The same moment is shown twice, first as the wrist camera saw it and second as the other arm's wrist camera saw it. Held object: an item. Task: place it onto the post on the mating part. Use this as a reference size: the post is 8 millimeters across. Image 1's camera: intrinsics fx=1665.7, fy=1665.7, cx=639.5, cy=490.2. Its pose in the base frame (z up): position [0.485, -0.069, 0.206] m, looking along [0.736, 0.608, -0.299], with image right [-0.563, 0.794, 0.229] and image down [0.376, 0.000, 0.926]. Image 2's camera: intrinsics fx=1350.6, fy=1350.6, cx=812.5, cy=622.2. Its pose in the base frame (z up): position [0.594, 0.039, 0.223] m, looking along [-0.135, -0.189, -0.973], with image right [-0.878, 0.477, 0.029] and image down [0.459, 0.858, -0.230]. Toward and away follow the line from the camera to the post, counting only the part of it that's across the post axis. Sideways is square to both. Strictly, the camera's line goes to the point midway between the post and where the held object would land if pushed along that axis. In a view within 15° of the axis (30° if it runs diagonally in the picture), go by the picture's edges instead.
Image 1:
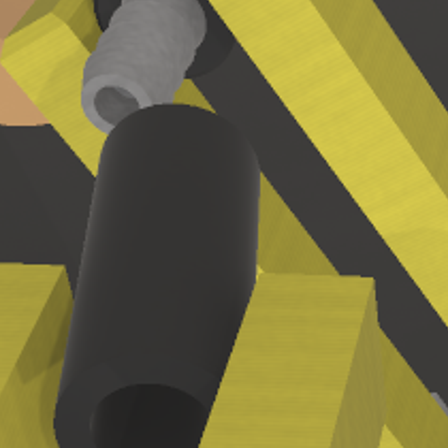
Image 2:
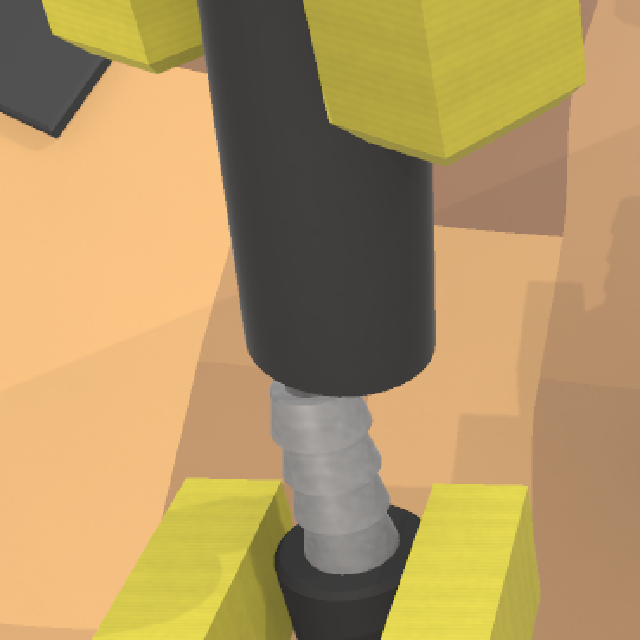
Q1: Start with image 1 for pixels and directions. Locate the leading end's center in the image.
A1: (180, 171)
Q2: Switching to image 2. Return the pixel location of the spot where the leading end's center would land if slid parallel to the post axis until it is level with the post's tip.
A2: (361, 422)
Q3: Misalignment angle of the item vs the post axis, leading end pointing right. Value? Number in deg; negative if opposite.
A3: -6
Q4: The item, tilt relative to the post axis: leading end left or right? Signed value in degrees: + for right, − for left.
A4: -6
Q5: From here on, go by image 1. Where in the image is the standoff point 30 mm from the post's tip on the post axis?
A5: (10, 308)
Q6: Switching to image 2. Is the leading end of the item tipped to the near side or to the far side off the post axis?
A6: far side
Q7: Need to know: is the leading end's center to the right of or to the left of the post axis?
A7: right
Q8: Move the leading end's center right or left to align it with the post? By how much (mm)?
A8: left, 3.0 mm
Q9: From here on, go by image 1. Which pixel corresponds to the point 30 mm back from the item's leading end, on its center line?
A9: (157, 390)
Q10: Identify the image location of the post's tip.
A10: (117, 106)
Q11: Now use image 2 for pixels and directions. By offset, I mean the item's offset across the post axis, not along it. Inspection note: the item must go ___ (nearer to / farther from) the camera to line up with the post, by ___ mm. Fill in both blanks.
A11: Farther from, 6.6 mm
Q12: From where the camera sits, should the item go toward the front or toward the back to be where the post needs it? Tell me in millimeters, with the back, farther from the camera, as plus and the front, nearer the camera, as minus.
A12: +6.6 mm
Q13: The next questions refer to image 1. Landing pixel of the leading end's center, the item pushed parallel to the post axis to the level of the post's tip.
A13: (200, 128)
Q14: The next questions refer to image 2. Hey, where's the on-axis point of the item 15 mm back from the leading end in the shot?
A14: (328, 156)
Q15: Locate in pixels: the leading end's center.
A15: (342, 341)
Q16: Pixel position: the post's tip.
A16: (311, 383)
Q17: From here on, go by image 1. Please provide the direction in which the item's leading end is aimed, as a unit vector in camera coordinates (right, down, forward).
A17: [-0.15, -0.67, 0.73]
